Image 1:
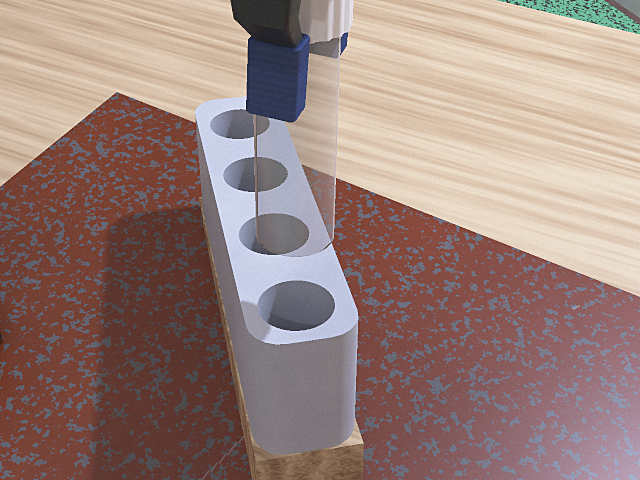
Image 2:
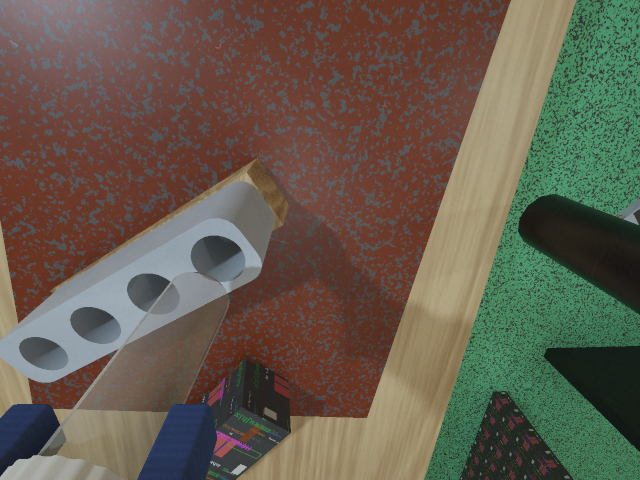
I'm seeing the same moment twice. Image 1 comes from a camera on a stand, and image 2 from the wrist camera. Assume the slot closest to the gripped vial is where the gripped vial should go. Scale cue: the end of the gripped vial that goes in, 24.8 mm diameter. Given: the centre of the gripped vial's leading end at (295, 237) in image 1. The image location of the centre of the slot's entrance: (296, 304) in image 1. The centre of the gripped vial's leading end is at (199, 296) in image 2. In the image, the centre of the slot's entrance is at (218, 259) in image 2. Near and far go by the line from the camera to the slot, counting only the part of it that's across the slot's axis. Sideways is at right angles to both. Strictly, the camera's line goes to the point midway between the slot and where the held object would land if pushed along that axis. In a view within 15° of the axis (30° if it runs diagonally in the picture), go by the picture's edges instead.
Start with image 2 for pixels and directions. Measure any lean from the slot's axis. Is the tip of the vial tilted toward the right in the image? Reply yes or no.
yes
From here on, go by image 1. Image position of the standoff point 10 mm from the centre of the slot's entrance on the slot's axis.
(295, 281)
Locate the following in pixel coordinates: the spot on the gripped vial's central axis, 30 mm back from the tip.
(295, 153)
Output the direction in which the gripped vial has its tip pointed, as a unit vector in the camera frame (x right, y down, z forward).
[-0.02, 0.83, 0.55]
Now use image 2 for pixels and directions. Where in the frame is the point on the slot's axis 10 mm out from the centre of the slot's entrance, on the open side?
(212, 271)
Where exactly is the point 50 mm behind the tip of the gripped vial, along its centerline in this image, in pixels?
(132, 408)
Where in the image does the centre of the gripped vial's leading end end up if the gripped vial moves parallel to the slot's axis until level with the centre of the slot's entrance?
(218, 259)
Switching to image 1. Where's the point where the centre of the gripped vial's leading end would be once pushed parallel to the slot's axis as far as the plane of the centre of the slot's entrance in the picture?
(296, 304)
